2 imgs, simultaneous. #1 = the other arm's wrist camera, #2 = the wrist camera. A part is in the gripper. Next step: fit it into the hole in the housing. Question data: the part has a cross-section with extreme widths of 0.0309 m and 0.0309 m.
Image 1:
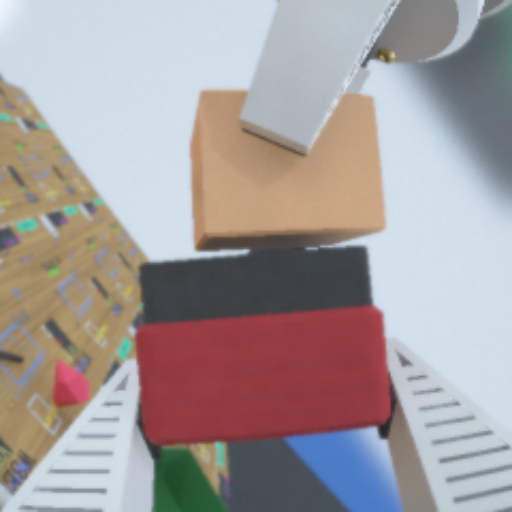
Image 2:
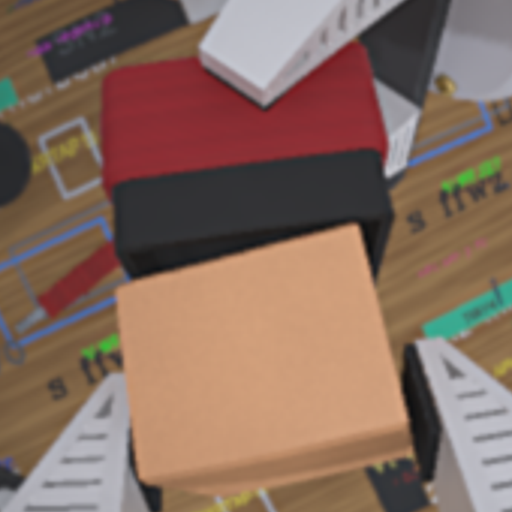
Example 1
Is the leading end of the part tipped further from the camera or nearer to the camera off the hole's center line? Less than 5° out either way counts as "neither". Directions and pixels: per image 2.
neither
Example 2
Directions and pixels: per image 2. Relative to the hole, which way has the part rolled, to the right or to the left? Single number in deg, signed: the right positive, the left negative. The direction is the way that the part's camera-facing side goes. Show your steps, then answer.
Across its leading end, its midline runs from x=163, y=318 to x=363, y=268
Matched to the hole, that would run from x=158, y=312 to x=363, y=275
So it's rolled about 10° to the left
Answer: -10
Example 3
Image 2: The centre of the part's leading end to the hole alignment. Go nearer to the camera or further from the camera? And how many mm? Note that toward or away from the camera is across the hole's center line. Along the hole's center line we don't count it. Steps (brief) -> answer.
Image 2: leading end at x=261, y=294, hole at x=261, y=282
Image 1: leading end at x=279, y=242, hole at x=253, y=264
Let g be the gap along the axis, d the offset away from image 2's camera, and s the offset to the right in image 2
s ≈ -0.3 mm
In image 2 it looks 1.7 mm out along the axis: 0.93 g + 0.36 d = 1.7
In image 1 it looks 5.2 mm across the axis (right is positive): -1.0 d = 5.2
Solving: g = 3.8 mm, d = -5.2 mm
Answer: 5.2 mm further
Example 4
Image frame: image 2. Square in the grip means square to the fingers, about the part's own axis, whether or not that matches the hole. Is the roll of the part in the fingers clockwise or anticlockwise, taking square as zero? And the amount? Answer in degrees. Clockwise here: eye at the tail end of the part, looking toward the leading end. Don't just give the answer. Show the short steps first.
Across its leading end, its midline runs from x=163, y=318 to x=363, y=268
Square in the fingers, that would run from x=158, y=312 to x=363, y=275
So it's rolled about 11° anticlockwise
Answer: 11° anticlockwise
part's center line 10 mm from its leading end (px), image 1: x=276, y=191
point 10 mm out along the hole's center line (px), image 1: x=249, y=213
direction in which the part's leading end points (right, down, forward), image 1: [0.06, 1.00, -0.02]
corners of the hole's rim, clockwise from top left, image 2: x=128, y=253, x=381, y=219, x=360, y=302, x=170, y=328
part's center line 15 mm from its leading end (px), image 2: x=281, y=396
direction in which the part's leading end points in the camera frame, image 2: [-0.20, -0.88, 0.42]
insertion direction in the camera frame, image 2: [-0.15, -0.90, 0.40]
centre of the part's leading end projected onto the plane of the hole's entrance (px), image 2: x=257, y=269
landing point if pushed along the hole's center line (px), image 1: x=280, y=262
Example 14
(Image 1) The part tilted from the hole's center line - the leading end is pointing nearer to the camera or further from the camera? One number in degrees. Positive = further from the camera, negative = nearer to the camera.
3
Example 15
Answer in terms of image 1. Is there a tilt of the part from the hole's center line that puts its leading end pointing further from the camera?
yes
